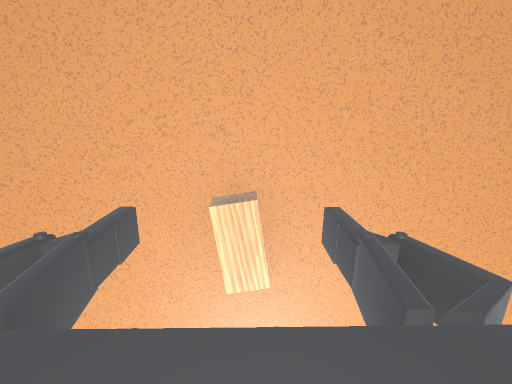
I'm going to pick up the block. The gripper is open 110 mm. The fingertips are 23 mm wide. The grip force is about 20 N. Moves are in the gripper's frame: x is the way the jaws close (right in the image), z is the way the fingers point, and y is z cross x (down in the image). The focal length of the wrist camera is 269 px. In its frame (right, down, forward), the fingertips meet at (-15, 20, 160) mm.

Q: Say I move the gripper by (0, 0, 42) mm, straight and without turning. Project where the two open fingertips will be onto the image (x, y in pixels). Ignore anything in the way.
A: (160, 202) and (307, 203)

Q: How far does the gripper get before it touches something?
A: About 38 mm

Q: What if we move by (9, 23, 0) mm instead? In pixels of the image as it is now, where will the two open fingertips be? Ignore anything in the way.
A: (157, 260) and (334, 259)

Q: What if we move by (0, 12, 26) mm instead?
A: (154, 226) and (311, 226)

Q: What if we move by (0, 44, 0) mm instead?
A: (145, 289) and (317, 288)

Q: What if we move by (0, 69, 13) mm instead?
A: (155, 308) and (310, 307)

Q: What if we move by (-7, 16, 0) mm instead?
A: (128, 249) and (309, 249)

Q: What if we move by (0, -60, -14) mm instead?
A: (112, 121) and (340, 123)

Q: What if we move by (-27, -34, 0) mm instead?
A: (81, 167) and (279, 168)
